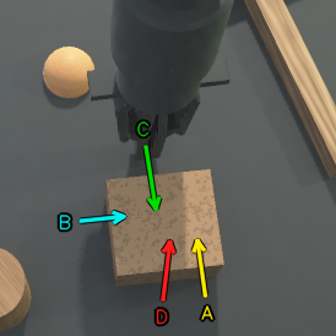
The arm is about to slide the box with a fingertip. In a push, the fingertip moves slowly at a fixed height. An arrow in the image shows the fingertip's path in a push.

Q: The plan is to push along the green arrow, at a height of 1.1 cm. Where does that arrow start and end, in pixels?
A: From (145, 146) to (155, 208)

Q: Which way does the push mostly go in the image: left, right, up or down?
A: down

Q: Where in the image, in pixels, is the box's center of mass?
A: (162, 228)

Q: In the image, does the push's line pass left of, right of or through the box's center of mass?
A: Through it

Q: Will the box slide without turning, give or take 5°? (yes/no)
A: yes
